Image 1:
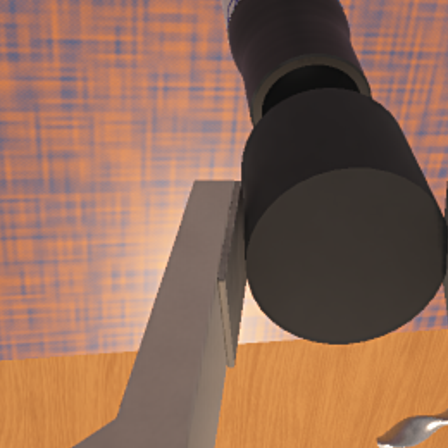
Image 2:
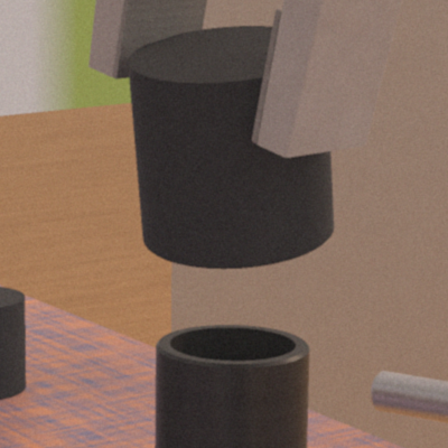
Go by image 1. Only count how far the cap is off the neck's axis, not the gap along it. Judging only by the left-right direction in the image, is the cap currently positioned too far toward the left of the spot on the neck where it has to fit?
Yes
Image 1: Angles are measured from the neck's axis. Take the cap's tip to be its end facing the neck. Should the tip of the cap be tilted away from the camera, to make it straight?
No
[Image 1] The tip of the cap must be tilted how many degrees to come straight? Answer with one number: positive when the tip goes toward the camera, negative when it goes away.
+10°
